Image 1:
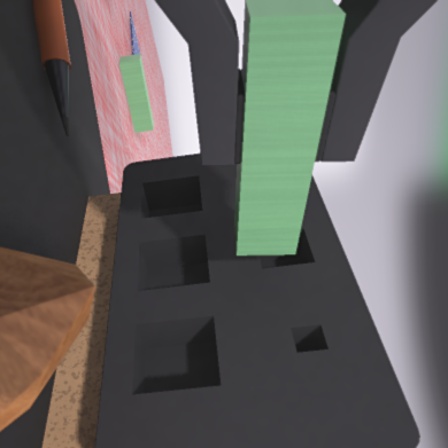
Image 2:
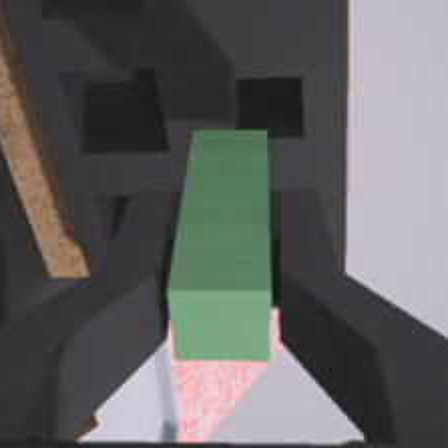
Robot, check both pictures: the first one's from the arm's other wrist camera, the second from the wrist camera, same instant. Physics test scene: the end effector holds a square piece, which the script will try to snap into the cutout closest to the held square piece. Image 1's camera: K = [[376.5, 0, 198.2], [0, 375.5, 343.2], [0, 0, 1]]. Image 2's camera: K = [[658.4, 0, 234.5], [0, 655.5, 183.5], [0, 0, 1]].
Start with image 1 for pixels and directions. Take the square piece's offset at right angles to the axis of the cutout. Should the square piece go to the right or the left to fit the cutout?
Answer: It should go to the right.
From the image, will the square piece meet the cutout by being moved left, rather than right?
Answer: No
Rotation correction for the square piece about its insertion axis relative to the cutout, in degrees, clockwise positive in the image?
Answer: -4
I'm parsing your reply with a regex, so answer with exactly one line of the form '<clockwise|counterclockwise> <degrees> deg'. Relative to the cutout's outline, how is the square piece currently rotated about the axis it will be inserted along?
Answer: clockwise 4 deg
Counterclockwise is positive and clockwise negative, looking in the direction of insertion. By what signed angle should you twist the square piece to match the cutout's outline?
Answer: +4°
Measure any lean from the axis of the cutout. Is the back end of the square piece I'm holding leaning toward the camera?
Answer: No.
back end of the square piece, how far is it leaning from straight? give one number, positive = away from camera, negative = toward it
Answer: +4°
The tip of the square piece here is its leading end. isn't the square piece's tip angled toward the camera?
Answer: yes
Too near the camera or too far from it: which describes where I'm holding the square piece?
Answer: Too near the camera.
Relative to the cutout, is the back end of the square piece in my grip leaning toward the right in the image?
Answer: Yes
